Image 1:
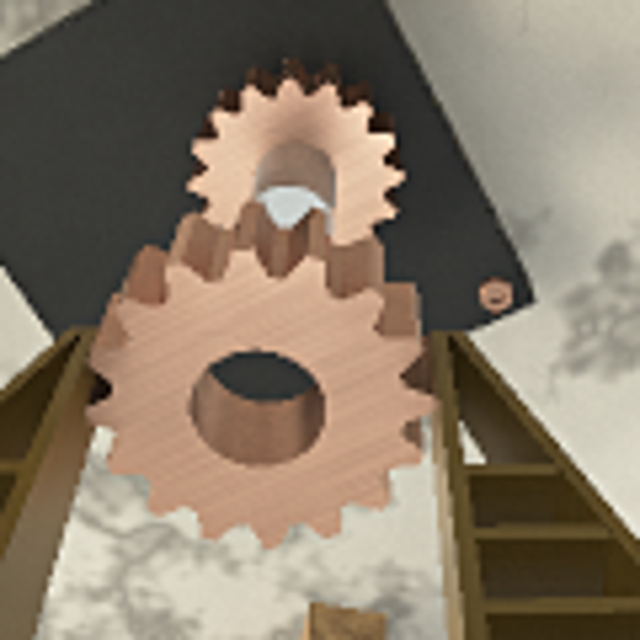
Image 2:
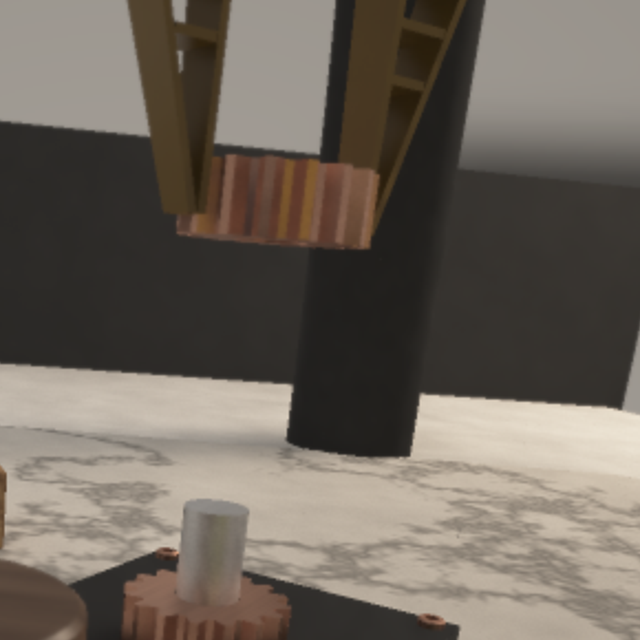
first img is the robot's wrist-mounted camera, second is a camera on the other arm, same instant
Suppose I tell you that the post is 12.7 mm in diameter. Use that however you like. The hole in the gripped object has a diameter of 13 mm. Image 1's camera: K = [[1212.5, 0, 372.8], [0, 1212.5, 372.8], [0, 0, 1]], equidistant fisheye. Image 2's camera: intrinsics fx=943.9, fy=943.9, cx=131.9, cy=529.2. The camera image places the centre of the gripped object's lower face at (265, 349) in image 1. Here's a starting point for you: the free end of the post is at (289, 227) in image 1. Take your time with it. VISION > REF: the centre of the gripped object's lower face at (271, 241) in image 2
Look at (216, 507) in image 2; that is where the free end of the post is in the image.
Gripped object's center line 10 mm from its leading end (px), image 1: (259, 400)
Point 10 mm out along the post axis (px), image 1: (285, 256)
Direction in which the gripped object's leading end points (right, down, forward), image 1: [-0.01, -0.51, 0.86]
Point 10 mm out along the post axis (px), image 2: (222, 456)
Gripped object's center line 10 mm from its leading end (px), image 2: (278, 180)
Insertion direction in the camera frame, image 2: [-0.08, 0.96, 0.26]
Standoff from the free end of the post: 49.6 mm
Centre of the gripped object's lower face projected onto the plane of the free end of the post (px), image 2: (238, 517)
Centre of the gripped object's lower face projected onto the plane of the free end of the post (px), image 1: (291, 175)

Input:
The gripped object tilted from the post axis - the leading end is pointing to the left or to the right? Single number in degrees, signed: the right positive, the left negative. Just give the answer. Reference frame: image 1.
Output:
0

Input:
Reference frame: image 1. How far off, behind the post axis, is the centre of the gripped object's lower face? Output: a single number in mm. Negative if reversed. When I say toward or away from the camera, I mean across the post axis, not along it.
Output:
-7.8

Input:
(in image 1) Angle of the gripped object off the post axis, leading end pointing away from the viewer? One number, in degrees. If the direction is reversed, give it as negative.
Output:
0

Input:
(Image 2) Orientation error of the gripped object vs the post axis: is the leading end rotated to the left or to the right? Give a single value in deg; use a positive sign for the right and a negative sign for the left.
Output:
0
